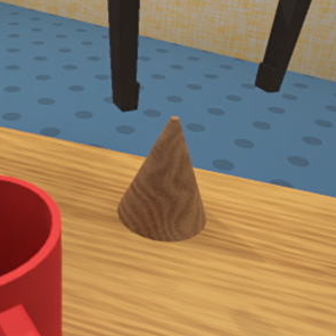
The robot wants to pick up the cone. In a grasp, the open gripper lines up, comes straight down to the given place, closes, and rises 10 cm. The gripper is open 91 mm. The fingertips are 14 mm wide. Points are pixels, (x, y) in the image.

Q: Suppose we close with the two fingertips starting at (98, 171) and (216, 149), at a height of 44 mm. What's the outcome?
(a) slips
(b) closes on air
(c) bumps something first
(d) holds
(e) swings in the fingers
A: d
